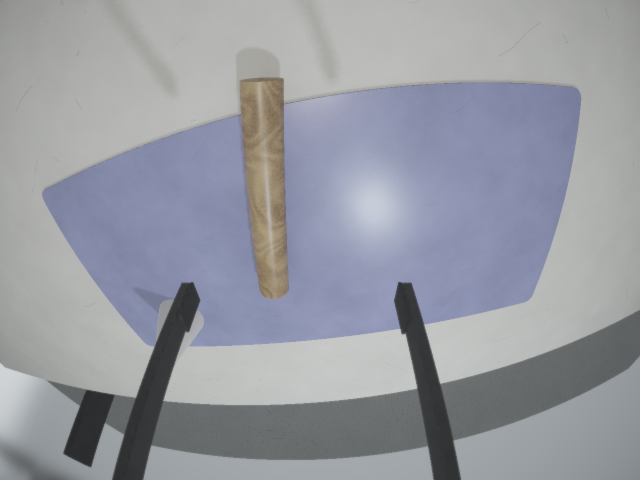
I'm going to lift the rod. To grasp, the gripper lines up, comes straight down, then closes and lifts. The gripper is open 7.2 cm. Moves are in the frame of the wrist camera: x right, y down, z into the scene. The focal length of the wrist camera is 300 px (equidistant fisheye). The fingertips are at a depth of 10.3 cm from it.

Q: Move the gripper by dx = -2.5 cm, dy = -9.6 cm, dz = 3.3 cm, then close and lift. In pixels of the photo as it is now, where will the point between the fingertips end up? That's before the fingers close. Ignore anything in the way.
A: [253, 87]

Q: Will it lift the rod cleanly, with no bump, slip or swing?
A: Yes.

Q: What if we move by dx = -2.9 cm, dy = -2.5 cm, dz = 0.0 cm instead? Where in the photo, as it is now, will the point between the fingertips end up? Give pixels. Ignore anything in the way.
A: [212, 221]

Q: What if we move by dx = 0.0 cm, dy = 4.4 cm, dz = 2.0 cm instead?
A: [299, 380]
